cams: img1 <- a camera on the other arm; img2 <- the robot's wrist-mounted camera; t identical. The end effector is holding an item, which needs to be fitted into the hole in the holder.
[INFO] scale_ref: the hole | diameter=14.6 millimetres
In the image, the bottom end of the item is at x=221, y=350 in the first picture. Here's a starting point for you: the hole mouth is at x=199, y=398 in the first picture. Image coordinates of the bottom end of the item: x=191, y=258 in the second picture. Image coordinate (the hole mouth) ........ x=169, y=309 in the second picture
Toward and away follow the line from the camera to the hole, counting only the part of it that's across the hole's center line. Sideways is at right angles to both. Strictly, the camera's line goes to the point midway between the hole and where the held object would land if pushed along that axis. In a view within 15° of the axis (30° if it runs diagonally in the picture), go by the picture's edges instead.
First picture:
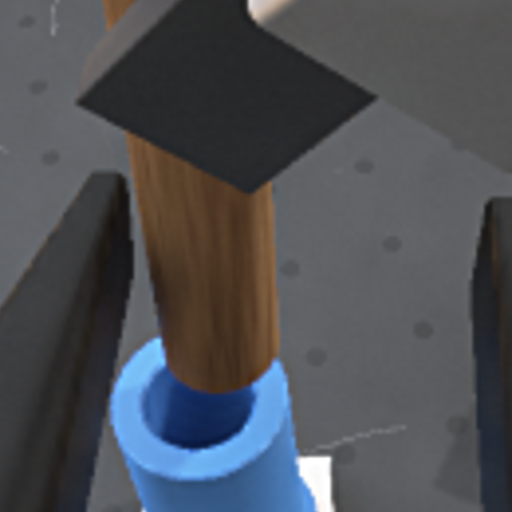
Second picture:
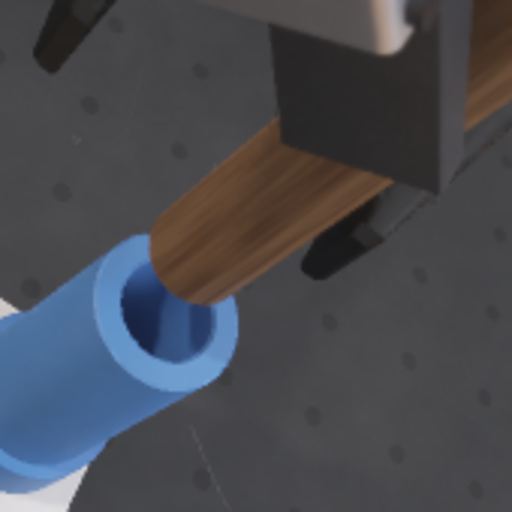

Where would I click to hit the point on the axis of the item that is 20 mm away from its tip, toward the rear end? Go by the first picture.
x=211, y=252
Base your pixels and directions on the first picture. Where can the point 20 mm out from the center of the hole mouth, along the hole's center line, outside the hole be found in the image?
x=178, y=316
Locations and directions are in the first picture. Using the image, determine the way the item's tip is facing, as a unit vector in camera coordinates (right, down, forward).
[-0.04, 0.63, 0.77]
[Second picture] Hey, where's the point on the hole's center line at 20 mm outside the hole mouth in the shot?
x=245, y=260
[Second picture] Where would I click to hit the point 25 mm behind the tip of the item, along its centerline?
x=285, y=186
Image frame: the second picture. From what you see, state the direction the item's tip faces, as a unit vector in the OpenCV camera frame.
[-0.53, 0.45, 0.72]
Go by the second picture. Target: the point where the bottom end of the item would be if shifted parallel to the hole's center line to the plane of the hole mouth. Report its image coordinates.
x=146, y=289
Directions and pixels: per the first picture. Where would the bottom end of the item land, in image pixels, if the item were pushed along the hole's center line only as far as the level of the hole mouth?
x=232, y=399
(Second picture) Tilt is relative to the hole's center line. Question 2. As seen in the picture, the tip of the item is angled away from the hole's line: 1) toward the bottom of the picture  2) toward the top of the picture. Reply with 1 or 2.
1
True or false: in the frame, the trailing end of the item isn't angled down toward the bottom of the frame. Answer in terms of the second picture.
True
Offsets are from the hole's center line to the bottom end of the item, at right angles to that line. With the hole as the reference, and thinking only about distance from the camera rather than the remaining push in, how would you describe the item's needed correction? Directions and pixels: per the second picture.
Further from the camera
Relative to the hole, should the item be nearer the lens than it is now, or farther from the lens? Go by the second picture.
Farther
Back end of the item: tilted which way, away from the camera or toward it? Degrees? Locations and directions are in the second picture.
Toward the camera, 3°
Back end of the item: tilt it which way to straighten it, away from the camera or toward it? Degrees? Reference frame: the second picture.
Away from the camera, 3°
